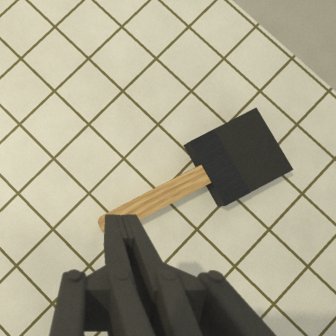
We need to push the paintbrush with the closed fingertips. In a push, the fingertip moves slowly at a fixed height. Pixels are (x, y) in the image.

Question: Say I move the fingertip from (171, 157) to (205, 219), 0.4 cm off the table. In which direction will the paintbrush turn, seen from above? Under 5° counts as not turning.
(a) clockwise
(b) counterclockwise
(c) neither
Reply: b
